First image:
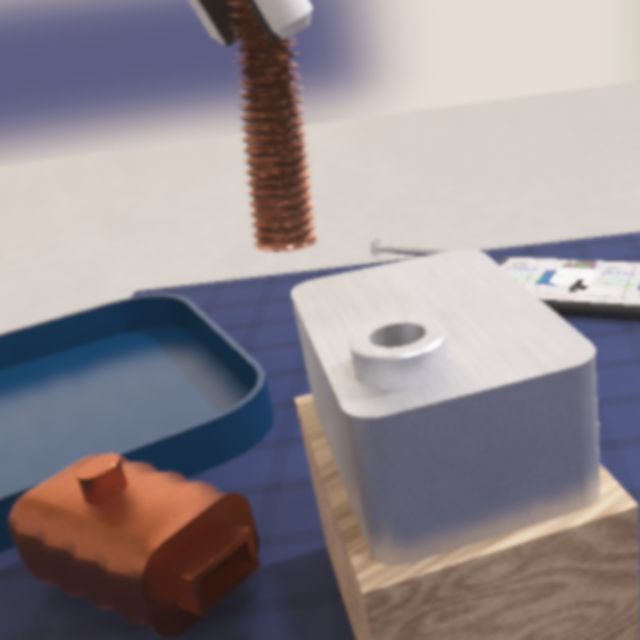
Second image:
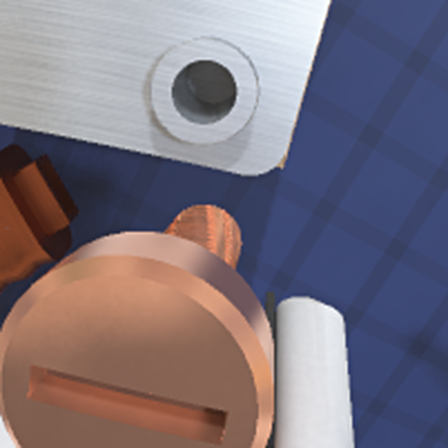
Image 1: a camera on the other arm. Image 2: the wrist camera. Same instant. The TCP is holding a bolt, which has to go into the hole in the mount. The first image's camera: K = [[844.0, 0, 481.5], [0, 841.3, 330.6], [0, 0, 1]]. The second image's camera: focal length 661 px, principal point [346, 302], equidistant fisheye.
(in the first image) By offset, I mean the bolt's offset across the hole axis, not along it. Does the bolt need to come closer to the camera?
No.
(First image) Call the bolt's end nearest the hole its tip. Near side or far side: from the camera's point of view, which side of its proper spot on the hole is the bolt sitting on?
Near side
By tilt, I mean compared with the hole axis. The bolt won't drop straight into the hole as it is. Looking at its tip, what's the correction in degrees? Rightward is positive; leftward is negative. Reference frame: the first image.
+5°
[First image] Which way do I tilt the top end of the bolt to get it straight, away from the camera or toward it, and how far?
Toward the camera, 5 degrees
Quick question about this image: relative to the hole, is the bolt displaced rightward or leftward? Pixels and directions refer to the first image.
It's displaced leftward.
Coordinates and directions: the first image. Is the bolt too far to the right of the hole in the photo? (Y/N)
N
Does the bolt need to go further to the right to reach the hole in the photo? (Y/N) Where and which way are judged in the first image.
Y
